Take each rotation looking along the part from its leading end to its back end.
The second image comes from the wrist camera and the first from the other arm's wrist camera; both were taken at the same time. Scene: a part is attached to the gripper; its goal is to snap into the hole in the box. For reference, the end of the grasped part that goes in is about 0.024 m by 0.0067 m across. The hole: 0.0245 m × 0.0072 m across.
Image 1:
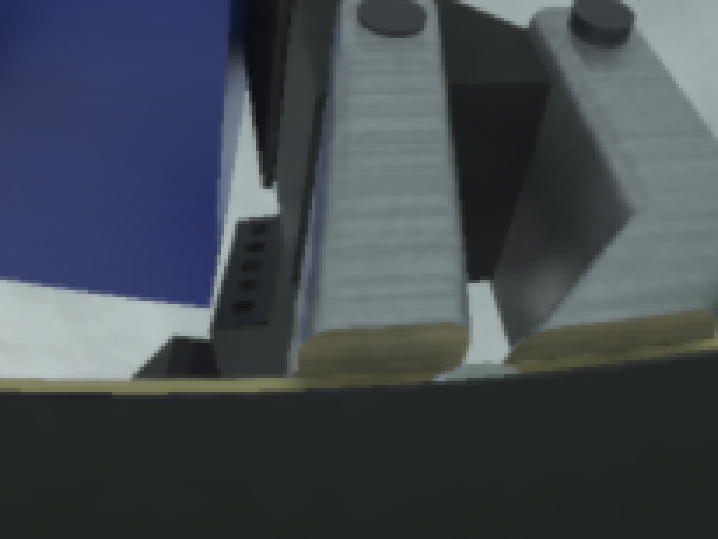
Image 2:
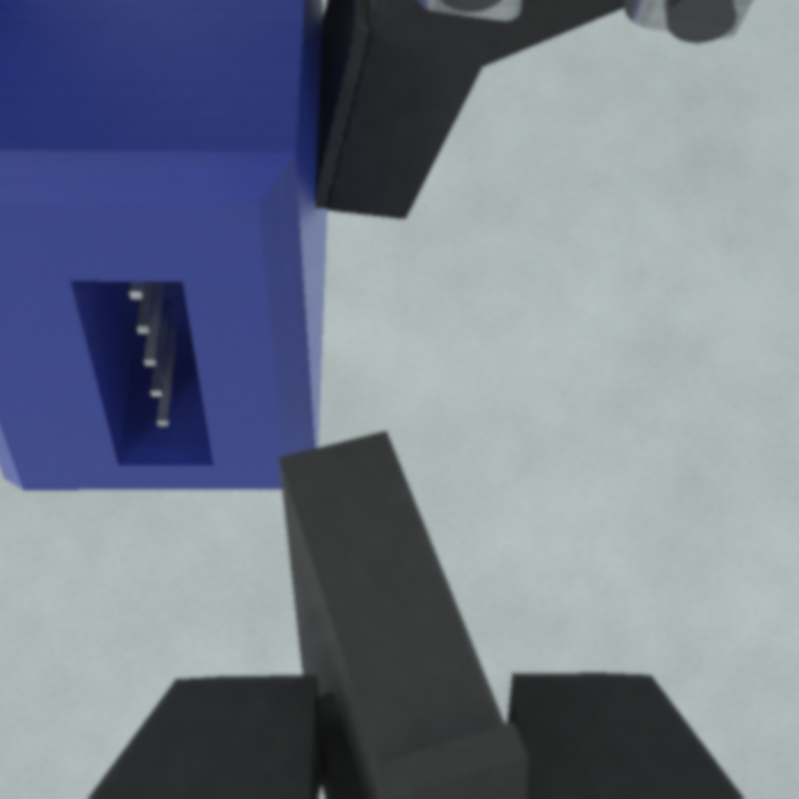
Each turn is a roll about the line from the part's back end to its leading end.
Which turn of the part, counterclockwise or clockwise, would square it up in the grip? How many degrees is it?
Counterclockwise, 2°
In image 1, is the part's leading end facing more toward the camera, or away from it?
Toward
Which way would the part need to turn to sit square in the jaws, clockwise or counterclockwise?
Counterclockwise
